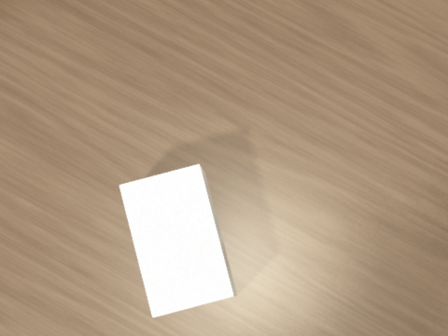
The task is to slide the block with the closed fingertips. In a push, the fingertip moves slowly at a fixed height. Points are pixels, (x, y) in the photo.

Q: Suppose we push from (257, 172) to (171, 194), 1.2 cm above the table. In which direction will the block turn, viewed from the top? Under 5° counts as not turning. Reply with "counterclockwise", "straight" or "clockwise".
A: counterclockwise

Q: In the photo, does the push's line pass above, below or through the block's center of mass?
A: Above it
